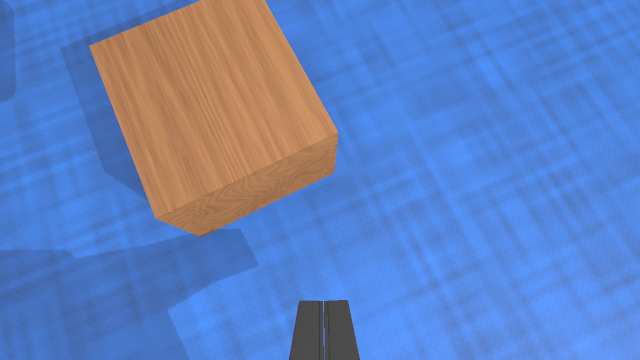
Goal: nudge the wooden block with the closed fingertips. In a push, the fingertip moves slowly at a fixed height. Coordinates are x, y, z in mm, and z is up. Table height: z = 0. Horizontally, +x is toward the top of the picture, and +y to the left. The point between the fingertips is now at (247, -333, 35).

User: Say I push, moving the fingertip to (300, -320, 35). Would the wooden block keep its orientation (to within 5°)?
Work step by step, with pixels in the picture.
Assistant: The push goes from (323, 316) to (278, 134).
In the picture, it goes mostly up.
The center of mass is at (225, 116). Projected to the push's height, it's at (213, 95).
The push's line passes right of the center of mass.
Pushing up, right of the center of mass, turns it counterclockwise.
Answer: No.

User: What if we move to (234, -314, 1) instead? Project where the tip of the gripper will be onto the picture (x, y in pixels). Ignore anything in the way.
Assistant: (266, 349)

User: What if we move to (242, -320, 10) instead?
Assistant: (281, 328)

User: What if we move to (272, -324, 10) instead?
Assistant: (295, 236)
